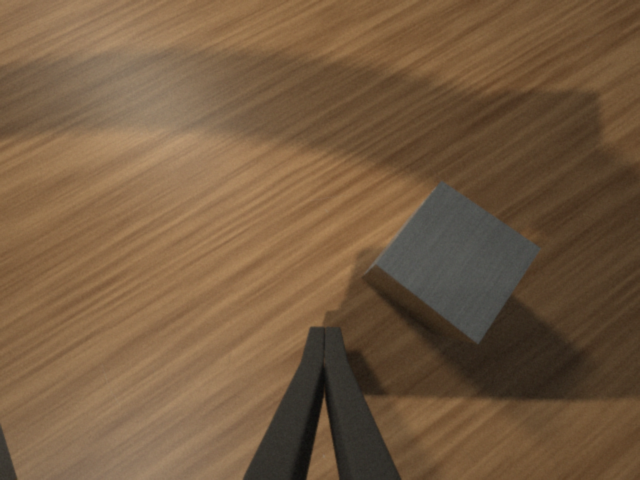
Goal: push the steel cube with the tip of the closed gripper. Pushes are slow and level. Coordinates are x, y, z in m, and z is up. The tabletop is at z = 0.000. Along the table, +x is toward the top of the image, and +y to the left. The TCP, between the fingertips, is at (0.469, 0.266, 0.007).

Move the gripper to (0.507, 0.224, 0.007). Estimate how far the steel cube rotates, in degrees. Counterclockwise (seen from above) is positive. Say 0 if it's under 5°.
-26
